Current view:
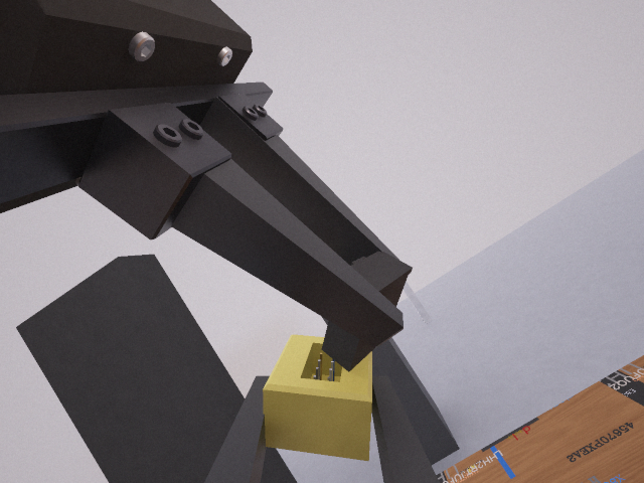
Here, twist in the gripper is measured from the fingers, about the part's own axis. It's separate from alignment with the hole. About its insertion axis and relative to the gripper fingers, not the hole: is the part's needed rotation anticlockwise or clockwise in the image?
anticlockwise
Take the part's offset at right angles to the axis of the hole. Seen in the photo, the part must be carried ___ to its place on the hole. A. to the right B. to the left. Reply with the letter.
B
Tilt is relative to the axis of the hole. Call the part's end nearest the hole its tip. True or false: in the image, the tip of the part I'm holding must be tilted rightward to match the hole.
True
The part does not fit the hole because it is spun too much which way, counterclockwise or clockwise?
clockwise
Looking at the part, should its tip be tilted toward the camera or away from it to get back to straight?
toward
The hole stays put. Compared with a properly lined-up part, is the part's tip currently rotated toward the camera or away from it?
The tip is rotated 17° away from the camera.
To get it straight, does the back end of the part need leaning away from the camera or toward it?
Away from the camera
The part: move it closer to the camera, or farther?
Closer
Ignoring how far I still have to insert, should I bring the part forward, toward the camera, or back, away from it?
I should bring it forward.
